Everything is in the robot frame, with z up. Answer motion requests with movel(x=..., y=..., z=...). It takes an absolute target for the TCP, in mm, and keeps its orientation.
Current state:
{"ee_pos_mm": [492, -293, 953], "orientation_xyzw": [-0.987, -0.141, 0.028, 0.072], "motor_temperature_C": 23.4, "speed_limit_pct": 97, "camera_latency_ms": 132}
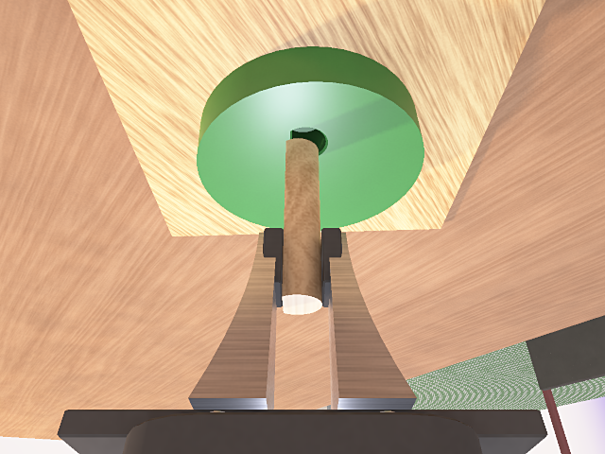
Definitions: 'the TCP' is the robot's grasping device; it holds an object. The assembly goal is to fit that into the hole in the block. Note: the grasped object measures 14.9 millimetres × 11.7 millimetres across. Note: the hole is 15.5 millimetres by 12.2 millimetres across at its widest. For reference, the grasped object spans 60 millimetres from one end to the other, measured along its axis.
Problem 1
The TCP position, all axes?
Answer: [492, -293, 953]
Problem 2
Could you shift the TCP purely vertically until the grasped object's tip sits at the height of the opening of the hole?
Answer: movel(x=492, y=-293, z=951)
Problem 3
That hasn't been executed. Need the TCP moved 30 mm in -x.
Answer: movel(x=462, y=-293, z=953)
